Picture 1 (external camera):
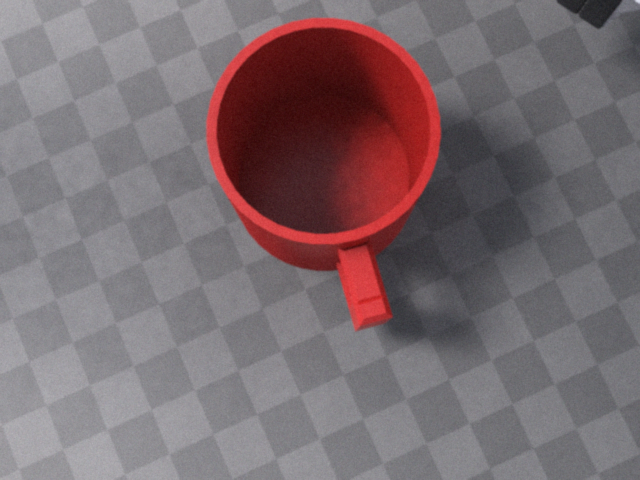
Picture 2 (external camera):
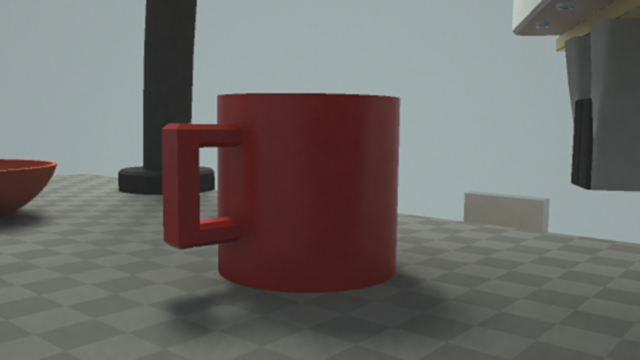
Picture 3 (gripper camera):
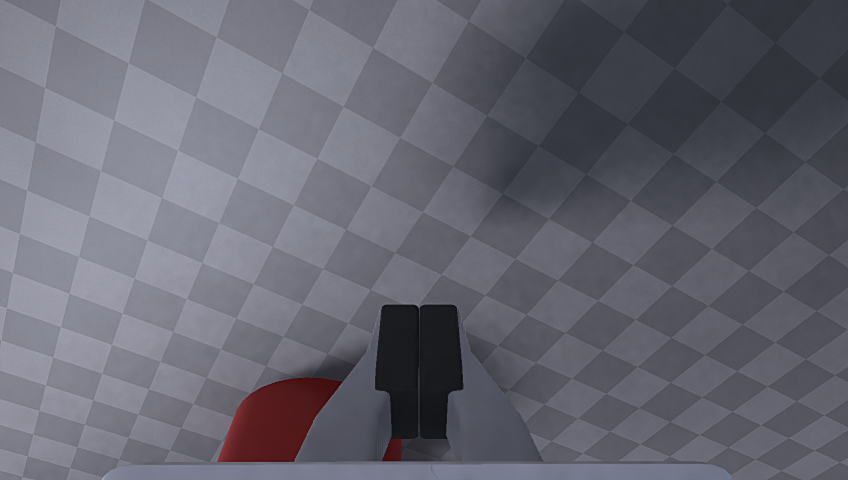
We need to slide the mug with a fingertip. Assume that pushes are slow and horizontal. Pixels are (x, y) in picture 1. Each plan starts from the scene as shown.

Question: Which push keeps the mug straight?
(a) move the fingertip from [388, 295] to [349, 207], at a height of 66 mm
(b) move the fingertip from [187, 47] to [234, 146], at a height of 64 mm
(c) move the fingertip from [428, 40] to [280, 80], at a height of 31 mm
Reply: (a)
